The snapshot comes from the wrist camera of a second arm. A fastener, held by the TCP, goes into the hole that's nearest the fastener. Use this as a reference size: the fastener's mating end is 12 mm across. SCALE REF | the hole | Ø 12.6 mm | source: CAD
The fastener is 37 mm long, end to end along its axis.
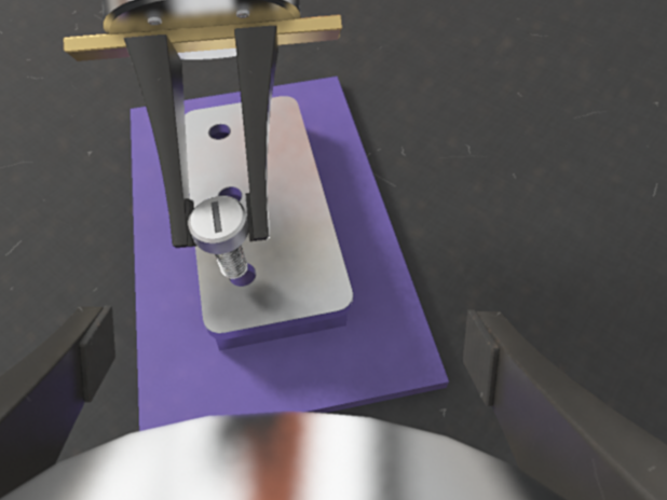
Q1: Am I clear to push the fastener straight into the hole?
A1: No. Swing the fastener's tail end 4° to the right, pivoting on its lower end. Move the fastener 2.8 mm to the right and 0.8 mm away from the viewer. Then guide it straight in.
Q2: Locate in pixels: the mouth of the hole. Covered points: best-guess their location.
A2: [242, 274]
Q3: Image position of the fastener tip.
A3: [234, 267]
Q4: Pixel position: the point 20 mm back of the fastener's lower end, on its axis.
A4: [225, 241]
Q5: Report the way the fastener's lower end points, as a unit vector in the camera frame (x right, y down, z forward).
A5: [0.11, 0.62, 0.78]
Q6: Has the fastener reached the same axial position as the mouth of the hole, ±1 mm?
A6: No
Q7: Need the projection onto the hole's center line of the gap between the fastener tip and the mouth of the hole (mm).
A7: 8.1
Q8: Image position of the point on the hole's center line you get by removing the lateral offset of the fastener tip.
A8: [240, 264]
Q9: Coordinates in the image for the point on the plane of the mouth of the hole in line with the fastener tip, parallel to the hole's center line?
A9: [236, 277]
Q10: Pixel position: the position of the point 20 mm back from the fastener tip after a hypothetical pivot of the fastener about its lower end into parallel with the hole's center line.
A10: [228, 241]
